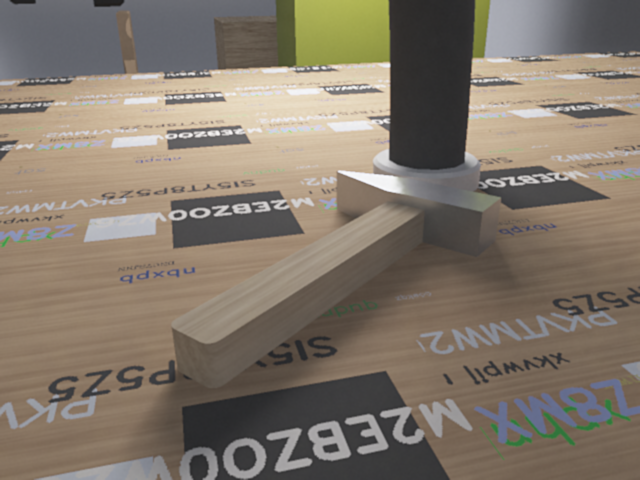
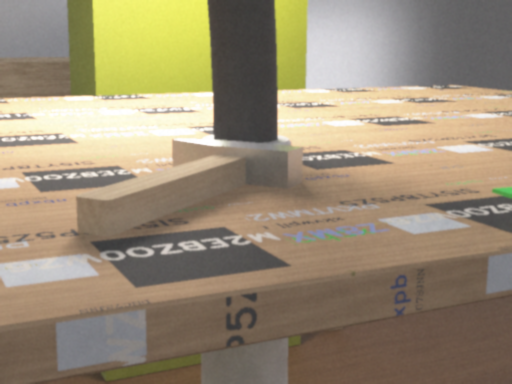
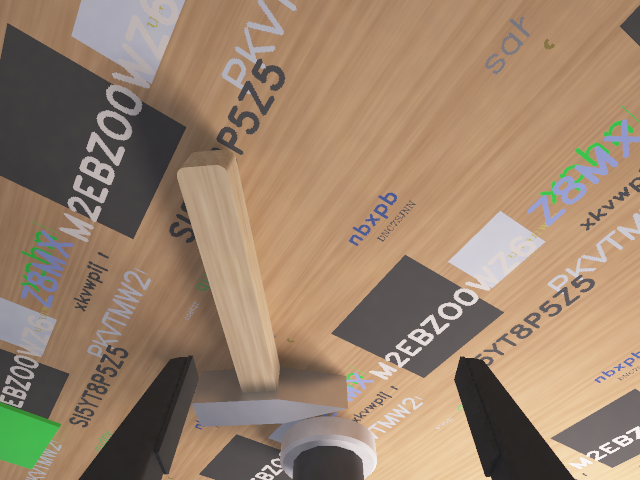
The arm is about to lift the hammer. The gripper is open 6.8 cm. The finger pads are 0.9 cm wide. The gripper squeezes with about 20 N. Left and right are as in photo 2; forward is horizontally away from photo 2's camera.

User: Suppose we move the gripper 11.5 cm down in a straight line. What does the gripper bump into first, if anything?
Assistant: Nothing
